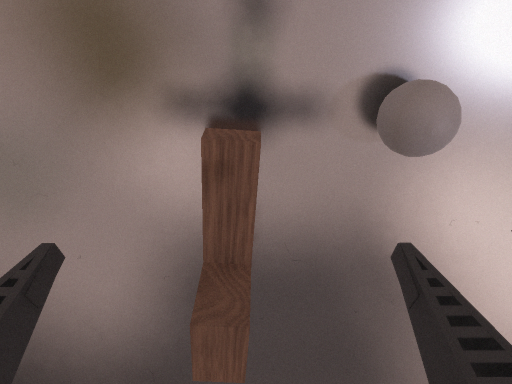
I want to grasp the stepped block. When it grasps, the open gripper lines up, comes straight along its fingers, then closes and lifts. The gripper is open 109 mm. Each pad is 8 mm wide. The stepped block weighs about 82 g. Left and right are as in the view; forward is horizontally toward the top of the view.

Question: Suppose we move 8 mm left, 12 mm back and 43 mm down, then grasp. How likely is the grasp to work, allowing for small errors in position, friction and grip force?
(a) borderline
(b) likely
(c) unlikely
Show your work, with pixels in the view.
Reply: Open fingertips: (100, 208) and (335, 208)
Their height above the table: 44 mm
Way in: clear.
Between the pads: nothing. They close 27 mm short of it.
Answer: c
